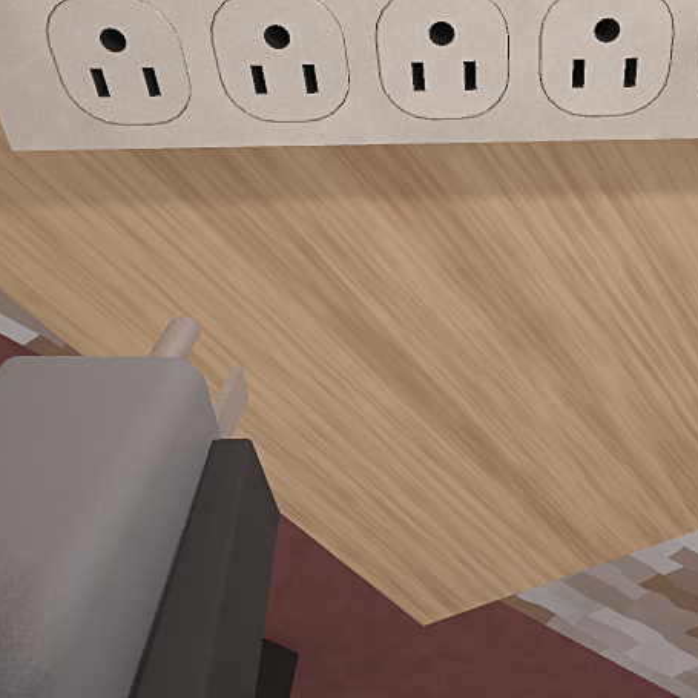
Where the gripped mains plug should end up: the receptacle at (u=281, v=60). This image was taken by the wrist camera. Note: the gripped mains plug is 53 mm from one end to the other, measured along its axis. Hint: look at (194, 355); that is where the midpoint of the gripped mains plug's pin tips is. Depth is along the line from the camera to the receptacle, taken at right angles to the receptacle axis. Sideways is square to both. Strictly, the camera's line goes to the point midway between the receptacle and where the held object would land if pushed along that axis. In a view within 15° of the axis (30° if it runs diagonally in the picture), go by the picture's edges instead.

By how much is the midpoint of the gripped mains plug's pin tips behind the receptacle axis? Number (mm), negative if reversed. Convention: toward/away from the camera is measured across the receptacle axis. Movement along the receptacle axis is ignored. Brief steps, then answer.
Tip at (194, 355), receptacle at (281, 60)
Gap along the axis ≈ 81.7 mm
Pushed straight in, it lands at (310, 113)
Its miss has a component of 33.7 px away from the viewer
Scale that way ≈ 3.55 px/mm
Offset = 33.7 / 3.55 = 9.5 mm
So: 9.5
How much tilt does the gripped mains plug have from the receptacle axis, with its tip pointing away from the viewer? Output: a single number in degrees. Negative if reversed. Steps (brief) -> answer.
Tip at (194, 355)
30 mm back along its center line: (94, 540)
If it were straight, that would be at (103, 544)
The difference has a component of 1.6 px toward the viewer
At about 5.01 px/mm, that's 1.6 / 5.01 = 0.3 mm
Its rear end leans asin(0.3 / 30) = 1° that way, so its tip points away from the viewer
So: 1
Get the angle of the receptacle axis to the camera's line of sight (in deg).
28 degrees
